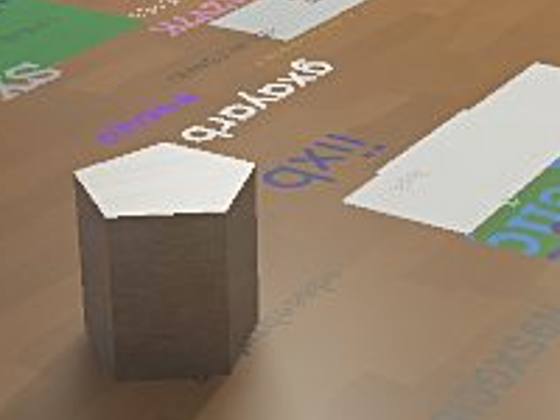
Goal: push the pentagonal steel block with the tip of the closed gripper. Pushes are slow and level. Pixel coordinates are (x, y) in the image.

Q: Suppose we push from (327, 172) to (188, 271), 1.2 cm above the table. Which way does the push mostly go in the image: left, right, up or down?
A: left

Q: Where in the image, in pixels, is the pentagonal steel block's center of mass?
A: (169, 261)

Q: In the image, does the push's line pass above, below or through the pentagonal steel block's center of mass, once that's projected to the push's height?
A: Through it

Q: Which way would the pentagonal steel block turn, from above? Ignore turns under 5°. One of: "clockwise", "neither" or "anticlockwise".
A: neither
